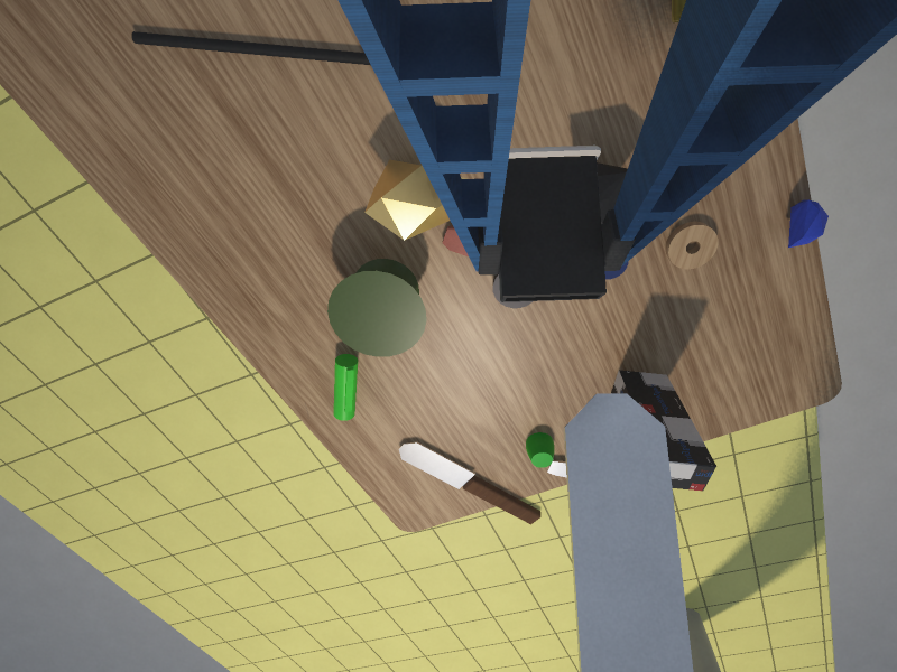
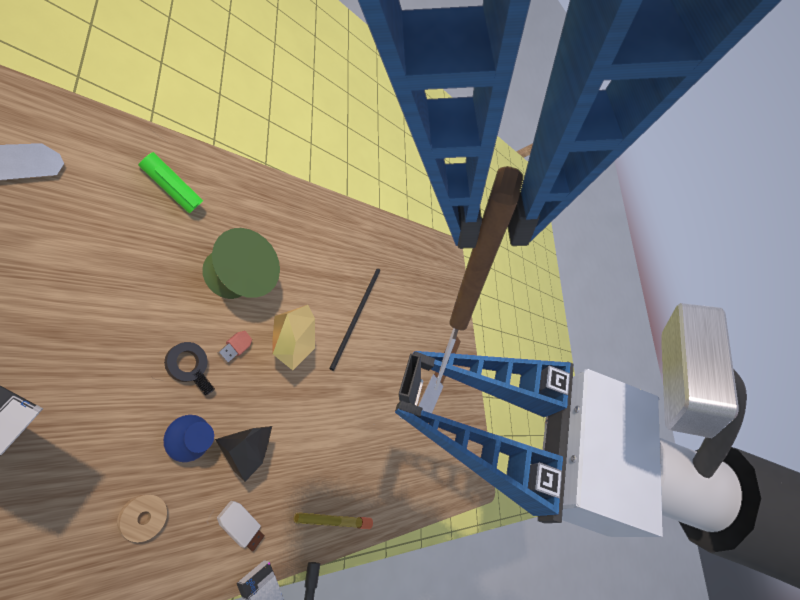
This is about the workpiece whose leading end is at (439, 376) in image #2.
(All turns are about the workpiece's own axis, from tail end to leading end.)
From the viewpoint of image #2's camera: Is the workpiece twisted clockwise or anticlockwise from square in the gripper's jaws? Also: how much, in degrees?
clockwise, 19.4 degrees
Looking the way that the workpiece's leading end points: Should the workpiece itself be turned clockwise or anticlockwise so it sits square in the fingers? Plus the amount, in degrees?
anticlockwise, 19.4 degrees
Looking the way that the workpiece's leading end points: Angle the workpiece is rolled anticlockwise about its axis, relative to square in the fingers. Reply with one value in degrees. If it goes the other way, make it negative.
-19.4
